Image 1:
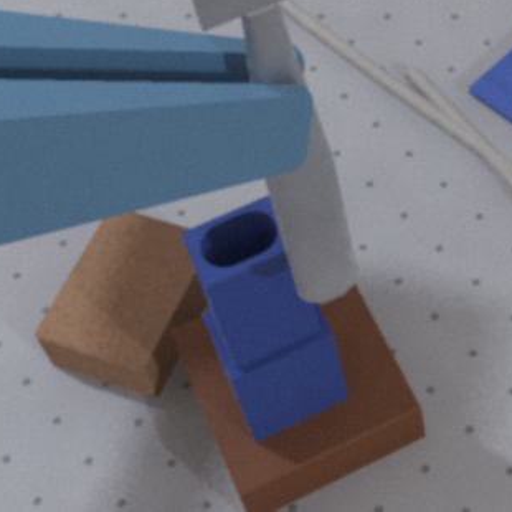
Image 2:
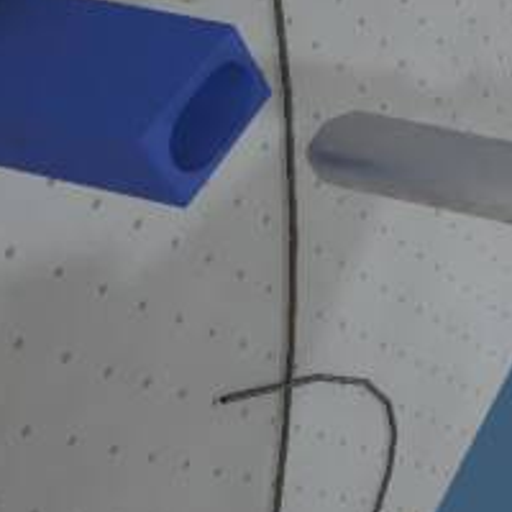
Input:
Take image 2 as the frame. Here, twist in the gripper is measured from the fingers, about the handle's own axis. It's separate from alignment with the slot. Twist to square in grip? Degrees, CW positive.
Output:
+13°
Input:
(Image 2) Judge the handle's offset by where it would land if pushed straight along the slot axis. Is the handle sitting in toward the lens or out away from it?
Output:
out
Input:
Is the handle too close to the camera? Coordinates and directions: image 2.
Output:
No.
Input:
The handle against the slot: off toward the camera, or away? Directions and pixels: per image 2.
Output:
away
